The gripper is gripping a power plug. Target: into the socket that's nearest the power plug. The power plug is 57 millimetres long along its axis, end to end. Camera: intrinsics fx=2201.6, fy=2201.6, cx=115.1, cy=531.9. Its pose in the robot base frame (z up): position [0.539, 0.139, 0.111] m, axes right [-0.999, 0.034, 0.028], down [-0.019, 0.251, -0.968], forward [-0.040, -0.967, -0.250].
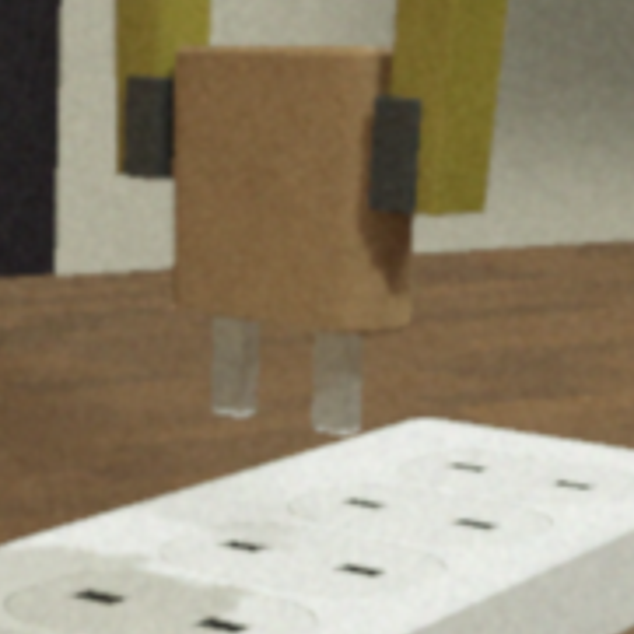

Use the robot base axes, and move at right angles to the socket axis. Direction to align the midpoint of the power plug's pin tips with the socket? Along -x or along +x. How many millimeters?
4.3 mm -x
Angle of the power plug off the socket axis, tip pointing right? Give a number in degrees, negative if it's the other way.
1.2
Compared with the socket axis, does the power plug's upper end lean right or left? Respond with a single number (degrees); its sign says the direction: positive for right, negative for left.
-1.2
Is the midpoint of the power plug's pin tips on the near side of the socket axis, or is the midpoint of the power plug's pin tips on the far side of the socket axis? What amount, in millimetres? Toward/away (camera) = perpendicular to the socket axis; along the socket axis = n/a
4.2 mm to the near side
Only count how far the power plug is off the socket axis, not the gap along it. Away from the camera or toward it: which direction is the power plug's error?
Toward the camera.
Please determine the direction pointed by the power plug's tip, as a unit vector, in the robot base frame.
[-0.02, 0.04, -1.00]
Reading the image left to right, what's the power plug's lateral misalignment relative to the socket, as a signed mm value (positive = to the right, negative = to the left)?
-3.8 mm
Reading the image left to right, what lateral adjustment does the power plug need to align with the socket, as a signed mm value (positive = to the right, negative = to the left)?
+3.8 mm
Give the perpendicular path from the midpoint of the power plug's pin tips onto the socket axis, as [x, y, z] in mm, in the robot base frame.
[-4.3, -3.7, 0.0]
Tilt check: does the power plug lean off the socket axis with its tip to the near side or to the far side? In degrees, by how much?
2.0 deg to the near side
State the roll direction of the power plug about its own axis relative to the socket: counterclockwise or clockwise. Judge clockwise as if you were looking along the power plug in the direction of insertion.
Clockwise
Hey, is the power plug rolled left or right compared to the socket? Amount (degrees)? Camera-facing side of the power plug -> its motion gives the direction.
12.4 deg left
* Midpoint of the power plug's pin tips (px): x=284, y=421
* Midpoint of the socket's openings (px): x=301, y=558
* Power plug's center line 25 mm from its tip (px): x=288, y=261
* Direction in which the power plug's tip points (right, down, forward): [-0.01, 0.98, 0.22]
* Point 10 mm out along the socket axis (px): x=304, y=497
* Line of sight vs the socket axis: 75.0 deg
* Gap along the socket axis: 23.1 mm
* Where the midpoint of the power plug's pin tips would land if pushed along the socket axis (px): x=277, y=563
